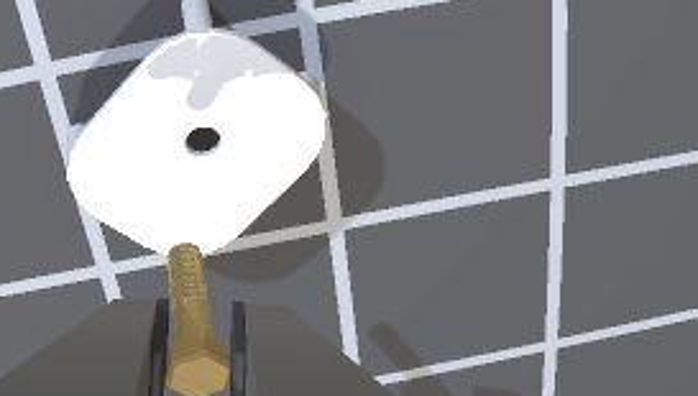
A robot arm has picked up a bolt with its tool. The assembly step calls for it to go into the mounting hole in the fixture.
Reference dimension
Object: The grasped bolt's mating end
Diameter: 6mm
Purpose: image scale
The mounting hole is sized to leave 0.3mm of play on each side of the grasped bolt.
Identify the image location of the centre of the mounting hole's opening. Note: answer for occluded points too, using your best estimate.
[203, 143]

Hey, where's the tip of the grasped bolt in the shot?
[184, 254]

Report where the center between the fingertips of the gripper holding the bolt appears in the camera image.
[199, 330]

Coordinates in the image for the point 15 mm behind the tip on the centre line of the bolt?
[191, 317]

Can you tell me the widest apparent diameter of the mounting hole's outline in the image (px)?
35

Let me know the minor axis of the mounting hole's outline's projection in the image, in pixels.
29

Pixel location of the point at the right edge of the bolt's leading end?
[201, 251]

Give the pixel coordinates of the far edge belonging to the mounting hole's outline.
[205, 157]

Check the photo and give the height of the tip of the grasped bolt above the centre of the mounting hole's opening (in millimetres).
30

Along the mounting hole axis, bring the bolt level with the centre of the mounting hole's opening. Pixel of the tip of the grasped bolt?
[172, 154]

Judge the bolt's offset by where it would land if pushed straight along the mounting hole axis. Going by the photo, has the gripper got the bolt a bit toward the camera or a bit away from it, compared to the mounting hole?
A bit away from the camera, 2 mm.

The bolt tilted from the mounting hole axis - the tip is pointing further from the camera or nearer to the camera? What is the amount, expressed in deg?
3.5° nearer

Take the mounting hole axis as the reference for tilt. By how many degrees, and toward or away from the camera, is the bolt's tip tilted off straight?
3.5 degrees, toward the camera.
